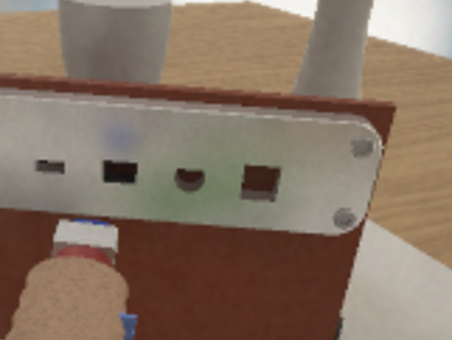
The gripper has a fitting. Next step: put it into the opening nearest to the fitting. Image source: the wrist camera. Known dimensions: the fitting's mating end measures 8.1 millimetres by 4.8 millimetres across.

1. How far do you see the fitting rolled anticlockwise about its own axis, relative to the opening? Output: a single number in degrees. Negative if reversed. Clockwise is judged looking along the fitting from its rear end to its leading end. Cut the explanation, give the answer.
-4
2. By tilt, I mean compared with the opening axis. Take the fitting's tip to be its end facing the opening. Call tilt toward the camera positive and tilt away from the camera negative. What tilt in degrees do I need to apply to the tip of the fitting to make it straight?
+3°
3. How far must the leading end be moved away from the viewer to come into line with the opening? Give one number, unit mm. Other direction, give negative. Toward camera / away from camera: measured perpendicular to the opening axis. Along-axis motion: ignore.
-4
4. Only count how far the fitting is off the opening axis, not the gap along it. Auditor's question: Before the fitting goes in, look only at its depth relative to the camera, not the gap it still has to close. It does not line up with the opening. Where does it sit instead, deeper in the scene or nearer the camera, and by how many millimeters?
Deeper in the scene, 4 mm
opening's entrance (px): (119, 172)
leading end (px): (90, 228)
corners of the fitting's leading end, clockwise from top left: (76, 218), (105, 222), (104, 238), (75, 234)
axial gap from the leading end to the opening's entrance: 28 mm
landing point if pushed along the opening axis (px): (104, 181)
